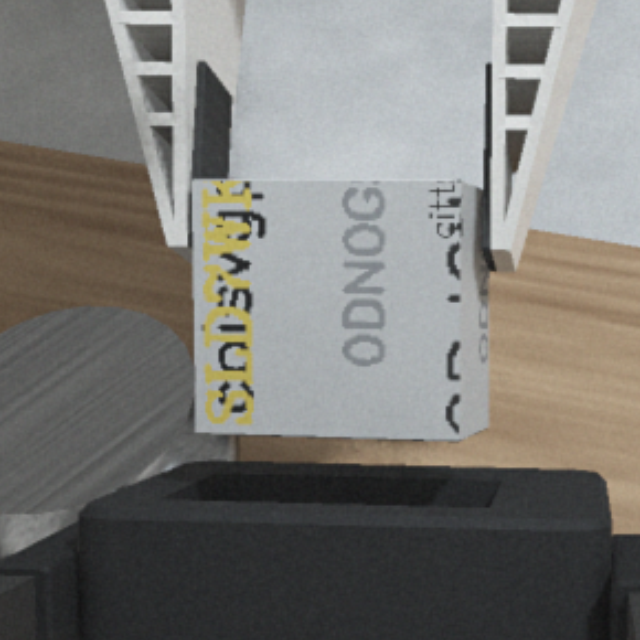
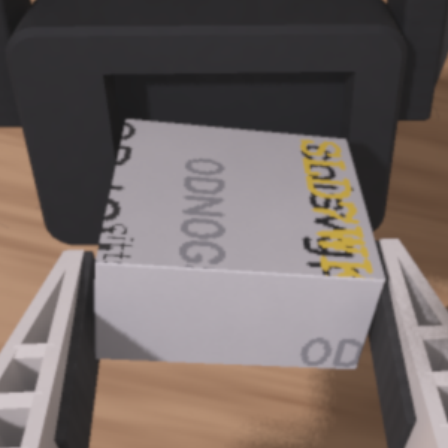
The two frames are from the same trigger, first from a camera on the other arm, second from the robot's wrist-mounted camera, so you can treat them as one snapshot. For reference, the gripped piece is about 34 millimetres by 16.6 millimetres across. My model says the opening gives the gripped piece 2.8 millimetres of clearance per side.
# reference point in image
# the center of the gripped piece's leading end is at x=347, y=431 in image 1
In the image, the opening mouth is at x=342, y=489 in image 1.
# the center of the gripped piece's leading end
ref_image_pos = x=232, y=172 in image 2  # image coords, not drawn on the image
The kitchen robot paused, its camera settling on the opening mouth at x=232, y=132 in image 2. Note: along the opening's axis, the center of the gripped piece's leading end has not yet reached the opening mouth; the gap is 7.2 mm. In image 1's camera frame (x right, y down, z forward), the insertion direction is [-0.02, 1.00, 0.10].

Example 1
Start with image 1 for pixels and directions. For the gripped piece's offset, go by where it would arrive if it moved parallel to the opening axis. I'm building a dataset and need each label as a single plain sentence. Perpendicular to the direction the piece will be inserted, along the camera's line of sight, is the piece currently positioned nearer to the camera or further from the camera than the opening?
It is positioned further from the camera.

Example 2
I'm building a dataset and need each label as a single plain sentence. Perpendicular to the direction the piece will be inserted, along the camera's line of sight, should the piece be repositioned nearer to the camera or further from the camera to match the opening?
It should be repositioned nearer to the camera.

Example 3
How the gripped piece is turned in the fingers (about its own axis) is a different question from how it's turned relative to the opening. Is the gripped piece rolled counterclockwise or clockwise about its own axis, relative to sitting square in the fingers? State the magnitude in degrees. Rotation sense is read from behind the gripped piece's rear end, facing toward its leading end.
clockwise, 8°

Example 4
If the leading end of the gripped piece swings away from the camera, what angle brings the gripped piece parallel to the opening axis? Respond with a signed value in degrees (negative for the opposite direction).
0

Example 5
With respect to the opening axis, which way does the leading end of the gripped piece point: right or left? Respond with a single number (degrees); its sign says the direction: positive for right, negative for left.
+1

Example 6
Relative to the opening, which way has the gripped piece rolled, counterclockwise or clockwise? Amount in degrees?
clockwise, 8°

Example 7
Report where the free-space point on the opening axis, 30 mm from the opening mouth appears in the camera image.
x=343, y=253

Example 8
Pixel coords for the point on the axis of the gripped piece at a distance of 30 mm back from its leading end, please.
x=346, y=198

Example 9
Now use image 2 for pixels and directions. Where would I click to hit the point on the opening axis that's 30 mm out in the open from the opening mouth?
x=233, y=254

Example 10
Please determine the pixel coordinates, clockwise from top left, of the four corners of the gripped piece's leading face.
x=126, y=118, x=345, y=138, x=326, y=219, x=123, y=204

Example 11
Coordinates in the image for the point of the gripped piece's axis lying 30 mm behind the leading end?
x=236, y=311

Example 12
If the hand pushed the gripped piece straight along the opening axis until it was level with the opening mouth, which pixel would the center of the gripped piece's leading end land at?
x=232, y=147

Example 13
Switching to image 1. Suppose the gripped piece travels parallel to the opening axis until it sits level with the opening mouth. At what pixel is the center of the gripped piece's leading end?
x=346, y=485

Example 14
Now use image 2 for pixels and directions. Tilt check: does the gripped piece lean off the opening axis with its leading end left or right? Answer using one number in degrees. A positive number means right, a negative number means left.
-1
